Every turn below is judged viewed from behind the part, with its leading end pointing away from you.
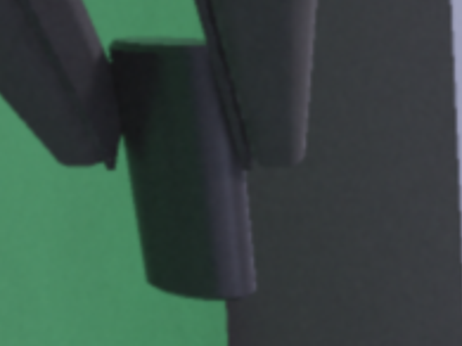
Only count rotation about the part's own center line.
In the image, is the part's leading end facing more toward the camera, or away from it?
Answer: away
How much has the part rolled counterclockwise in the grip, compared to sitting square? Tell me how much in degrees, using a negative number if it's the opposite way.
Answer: -22
